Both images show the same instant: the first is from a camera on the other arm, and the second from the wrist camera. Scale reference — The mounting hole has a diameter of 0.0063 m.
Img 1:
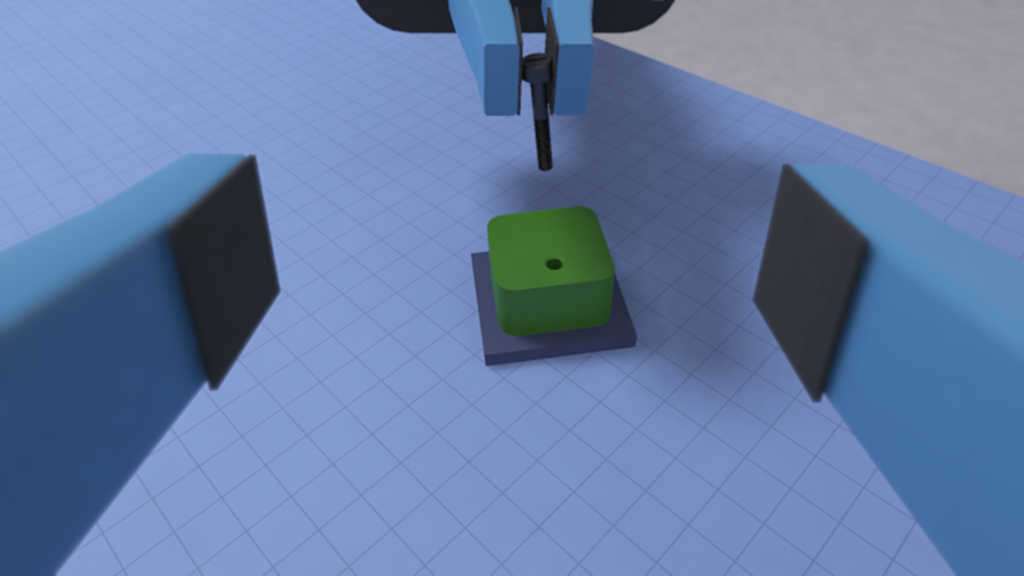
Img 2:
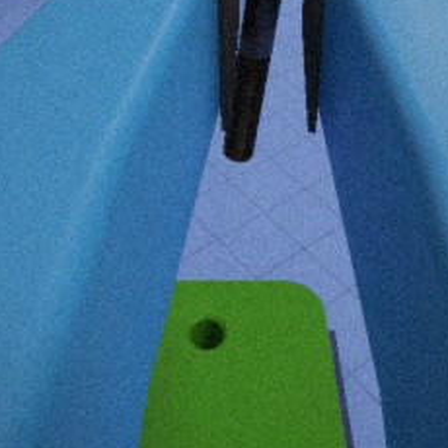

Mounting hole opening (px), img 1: (554, 263)
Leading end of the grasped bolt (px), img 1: (545, 167)
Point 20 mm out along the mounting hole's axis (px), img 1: (554, 221)
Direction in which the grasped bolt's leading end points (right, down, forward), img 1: [0.11, 0.70, 0.71]
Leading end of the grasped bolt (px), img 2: (237, 152)
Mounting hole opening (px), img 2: (206, 332)
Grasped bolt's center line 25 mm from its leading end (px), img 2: (261, 13)
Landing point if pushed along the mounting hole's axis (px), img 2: (224, 332)
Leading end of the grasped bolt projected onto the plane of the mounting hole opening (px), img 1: (545, 263)
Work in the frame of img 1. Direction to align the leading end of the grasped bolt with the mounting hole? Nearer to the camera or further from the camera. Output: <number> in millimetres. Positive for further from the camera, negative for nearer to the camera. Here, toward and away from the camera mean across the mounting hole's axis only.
0.5
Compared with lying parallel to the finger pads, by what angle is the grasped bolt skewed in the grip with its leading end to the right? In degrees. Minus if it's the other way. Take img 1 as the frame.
8
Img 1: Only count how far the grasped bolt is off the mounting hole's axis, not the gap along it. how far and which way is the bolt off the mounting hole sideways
3.2 mm left
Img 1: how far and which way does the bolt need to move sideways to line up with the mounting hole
3.2 mm right
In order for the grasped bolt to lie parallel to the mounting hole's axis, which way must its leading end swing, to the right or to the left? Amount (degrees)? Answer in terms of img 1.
Left, 4 degrees
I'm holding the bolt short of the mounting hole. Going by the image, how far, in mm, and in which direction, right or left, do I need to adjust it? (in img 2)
3.2 mm, left
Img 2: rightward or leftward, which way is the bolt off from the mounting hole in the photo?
rightward
